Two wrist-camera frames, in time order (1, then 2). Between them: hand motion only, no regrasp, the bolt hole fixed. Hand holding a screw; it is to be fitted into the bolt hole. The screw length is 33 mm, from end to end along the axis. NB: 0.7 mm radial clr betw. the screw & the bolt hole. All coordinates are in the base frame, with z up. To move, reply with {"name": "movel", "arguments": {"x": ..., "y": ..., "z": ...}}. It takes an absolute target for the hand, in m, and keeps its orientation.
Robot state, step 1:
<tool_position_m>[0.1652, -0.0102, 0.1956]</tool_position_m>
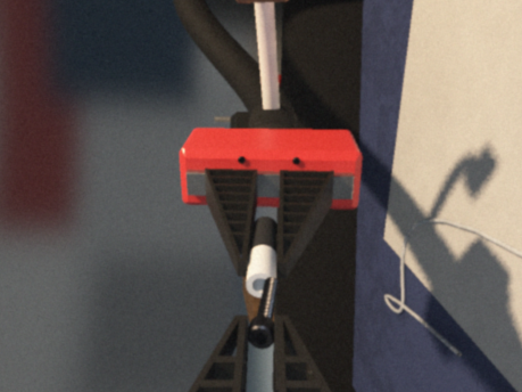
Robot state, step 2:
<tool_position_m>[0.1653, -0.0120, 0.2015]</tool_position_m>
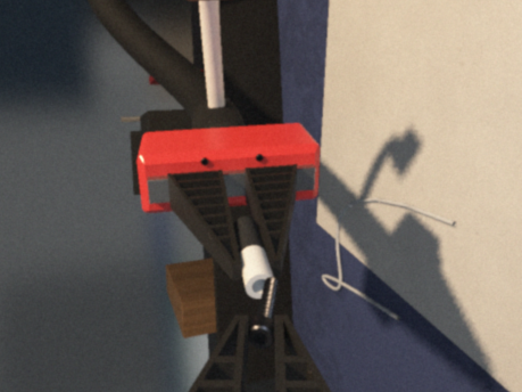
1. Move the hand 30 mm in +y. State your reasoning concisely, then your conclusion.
Now at [0.1653, -0.0120, 0.2015]
Move by [0.0000, 0.0300, 0.0000]
x: 0.1653 + 0.0000 = 0.1653
y: -0.0120 + 0.0300 = 0.0180
z: 0.2015 + 0.0000 = 0.2015
Answer: {"name": "movel", "arguments": {"x": 0.1653, "y": 0.0180, "z": 0.2015}}
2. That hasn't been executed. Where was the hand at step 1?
[0.1652, -0.0102, 0.1956]
